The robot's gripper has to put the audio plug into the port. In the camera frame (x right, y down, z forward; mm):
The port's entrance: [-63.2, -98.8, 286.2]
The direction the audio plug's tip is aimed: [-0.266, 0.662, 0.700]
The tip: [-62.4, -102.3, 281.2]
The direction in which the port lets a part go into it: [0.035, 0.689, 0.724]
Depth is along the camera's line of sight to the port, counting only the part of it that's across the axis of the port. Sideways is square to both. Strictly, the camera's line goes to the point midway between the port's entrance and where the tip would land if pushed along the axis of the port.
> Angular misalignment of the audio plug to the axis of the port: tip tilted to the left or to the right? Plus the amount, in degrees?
left, 17°
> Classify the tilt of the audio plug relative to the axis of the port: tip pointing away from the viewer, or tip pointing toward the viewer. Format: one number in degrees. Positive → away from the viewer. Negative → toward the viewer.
5
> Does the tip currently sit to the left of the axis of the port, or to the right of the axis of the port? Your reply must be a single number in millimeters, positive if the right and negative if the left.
1
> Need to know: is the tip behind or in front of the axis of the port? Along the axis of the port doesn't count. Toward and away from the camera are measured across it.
in front
